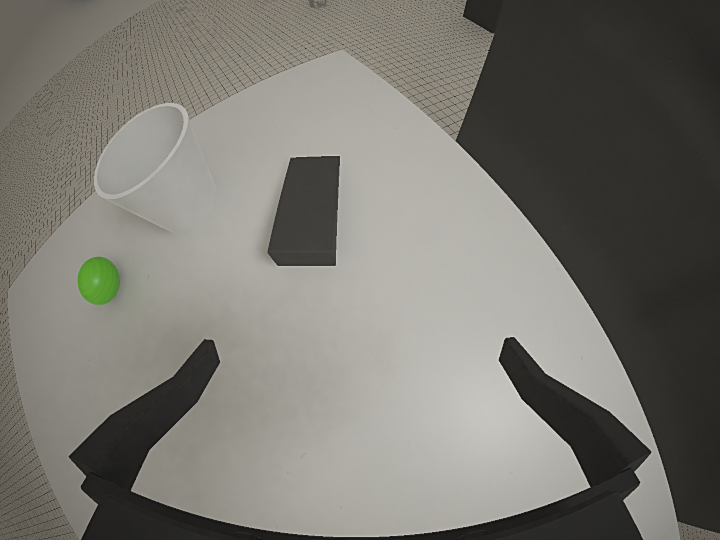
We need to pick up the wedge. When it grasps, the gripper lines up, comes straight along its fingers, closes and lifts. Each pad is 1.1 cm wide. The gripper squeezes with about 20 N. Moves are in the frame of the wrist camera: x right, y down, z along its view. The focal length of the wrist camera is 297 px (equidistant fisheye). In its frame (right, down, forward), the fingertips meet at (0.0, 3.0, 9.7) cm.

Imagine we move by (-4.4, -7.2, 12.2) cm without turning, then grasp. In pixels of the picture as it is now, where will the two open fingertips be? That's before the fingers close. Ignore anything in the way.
(238, 216) and (369, 212)

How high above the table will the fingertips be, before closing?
0.9 cm

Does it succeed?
Yes

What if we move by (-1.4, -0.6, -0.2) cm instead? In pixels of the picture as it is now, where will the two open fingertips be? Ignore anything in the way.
(182, 333) and (470, 336)

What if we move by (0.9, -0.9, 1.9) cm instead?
(255, 320) and (501, 317)

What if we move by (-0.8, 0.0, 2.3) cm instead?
(224, 337) and (461, 337)

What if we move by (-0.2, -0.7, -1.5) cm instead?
(190, 341) and (517, 340)

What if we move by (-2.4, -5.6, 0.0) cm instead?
(165, 202) and (439, 191)

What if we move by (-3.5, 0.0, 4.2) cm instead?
(195, 326) and (394, 331)
